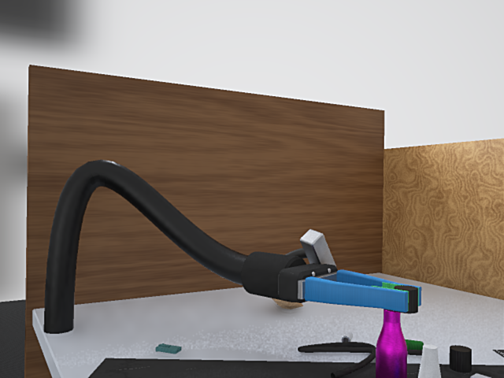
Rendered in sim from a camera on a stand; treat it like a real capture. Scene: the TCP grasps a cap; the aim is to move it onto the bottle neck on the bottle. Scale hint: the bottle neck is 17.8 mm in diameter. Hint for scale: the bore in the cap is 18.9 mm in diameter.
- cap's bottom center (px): (405, 310)
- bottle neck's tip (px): (392, 309)
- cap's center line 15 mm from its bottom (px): (405, 296)
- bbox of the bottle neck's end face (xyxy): [383, 307, 400, 311]
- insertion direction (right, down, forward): [-0.01, 1.00, 0.00]
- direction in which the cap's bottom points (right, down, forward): [-0.01, 1.00, 0.00]
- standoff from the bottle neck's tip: 3.3 mm
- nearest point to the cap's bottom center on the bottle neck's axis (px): (392, 306)
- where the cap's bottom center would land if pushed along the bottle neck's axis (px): (405, 313)
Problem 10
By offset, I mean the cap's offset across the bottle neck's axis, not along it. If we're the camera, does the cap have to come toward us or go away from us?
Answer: away from us
